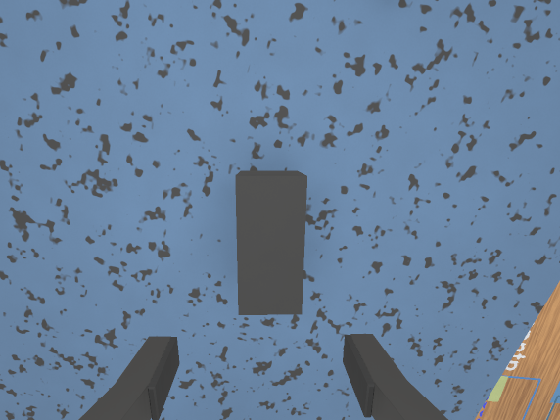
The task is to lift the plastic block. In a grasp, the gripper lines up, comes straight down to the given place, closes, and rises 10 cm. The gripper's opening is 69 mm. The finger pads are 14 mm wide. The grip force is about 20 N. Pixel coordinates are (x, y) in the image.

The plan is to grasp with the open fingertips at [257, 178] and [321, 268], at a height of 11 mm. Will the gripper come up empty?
Yes.
